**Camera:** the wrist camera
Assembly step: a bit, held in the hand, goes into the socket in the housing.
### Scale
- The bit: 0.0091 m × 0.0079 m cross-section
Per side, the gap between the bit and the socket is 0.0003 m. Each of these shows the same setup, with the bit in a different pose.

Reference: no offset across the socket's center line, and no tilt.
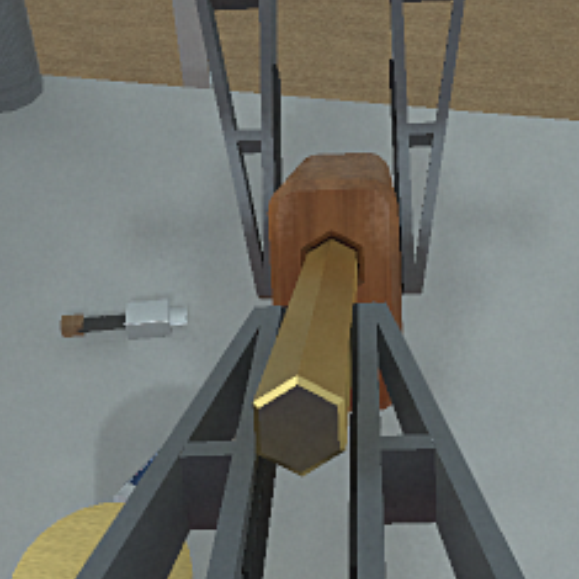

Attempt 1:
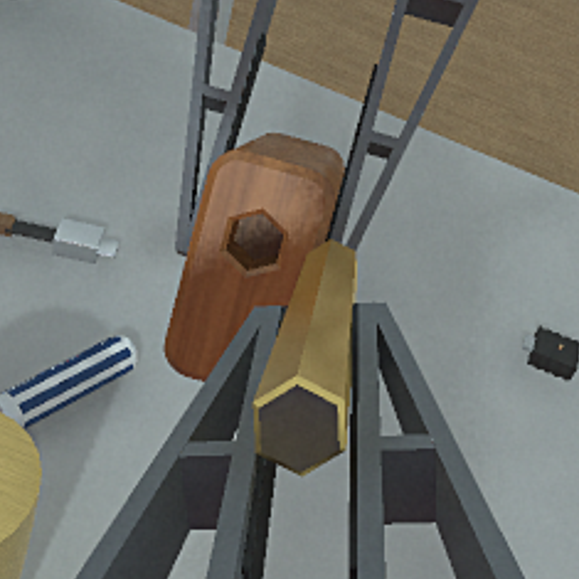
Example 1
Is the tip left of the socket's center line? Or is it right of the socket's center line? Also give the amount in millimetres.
12.8 mm right
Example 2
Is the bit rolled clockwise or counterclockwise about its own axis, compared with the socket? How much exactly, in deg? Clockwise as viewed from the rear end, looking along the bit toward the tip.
18 deg counterclockwise
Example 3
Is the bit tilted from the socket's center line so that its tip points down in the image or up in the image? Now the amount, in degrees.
0 deg
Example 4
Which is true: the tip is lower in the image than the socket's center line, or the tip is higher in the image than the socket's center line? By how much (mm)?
3.7 mm lower
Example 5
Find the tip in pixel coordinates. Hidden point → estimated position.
(332, 265)

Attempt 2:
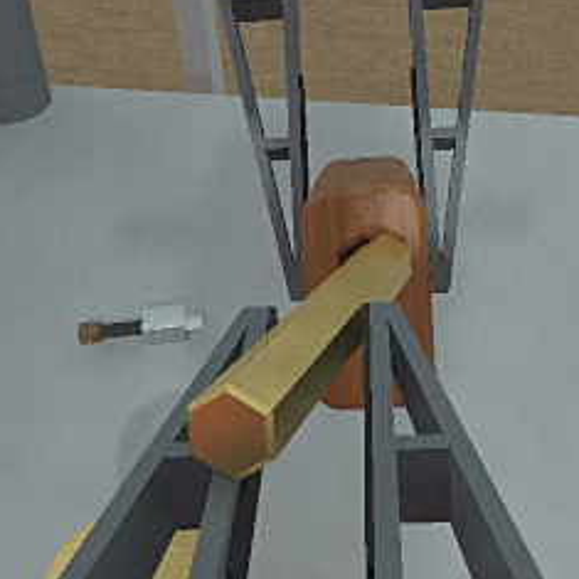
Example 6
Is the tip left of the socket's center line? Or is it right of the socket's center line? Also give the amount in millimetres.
3.6 mm right
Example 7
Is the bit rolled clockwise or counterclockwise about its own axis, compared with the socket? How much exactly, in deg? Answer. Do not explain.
1 deg clockwise
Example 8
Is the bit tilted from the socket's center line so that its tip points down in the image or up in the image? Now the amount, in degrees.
1 deg up
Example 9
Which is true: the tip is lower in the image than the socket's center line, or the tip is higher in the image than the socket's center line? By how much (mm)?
2.4 mm higher
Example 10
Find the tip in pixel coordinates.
(387, 260)

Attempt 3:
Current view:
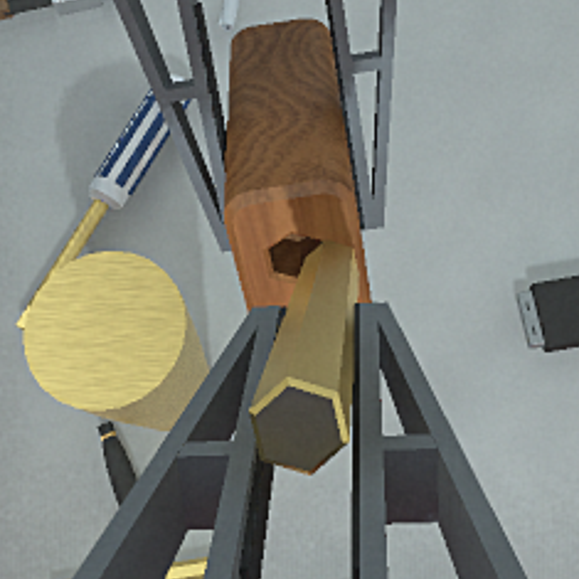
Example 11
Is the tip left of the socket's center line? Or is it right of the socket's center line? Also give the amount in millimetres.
5.7 mm right
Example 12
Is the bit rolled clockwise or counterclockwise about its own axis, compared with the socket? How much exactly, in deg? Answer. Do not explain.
4 deg counterclockwise
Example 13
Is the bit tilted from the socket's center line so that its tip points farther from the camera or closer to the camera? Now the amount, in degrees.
29 deg farther
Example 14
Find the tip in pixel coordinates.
(332, 265)

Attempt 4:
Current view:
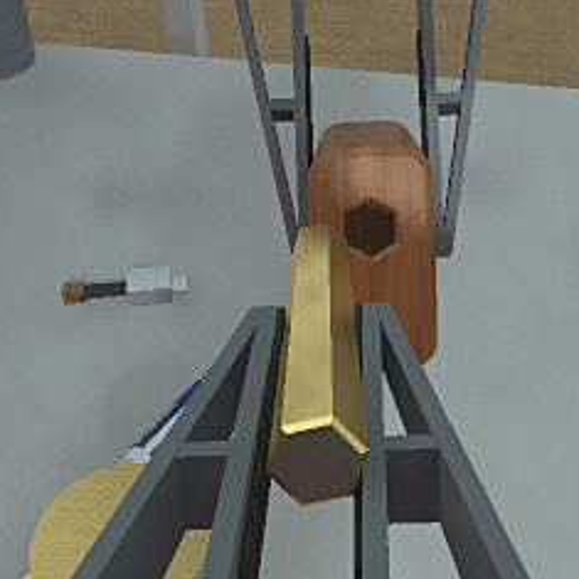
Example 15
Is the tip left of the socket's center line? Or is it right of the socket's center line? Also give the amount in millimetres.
8.4 mm left
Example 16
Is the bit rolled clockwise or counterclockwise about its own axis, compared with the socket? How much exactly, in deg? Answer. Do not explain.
19 deg clockwise
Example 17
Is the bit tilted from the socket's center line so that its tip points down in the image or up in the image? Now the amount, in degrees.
3 deg up
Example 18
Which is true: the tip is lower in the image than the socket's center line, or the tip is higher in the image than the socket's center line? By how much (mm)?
1.4 mm lower
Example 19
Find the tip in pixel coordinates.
(319, 246)

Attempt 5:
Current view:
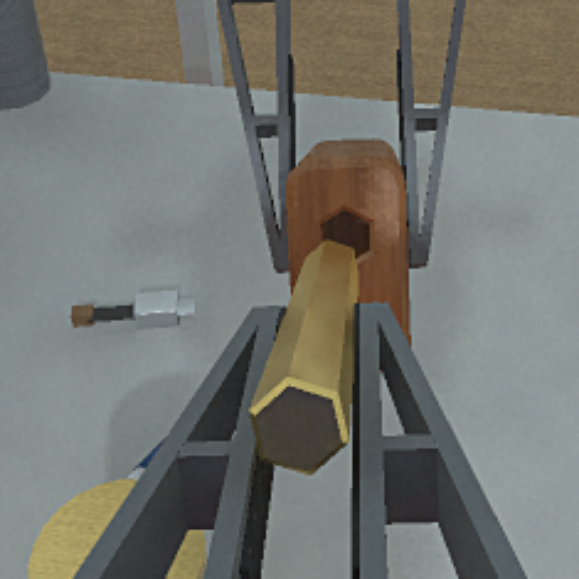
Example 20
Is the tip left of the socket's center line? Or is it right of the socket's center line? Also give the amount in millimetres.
1.8 mm left
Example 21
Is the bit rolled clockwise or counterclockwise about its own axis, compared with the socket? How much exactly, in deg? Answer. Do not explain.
10 deg counterclockwise
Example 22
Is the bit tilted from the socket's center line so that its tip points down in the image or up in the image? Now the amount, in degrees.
0 deg
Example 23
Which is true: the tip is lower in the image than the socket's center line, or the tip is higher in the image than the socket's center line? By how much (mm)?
2.4 mm lower
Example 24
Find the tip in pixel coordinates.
(332, 265)
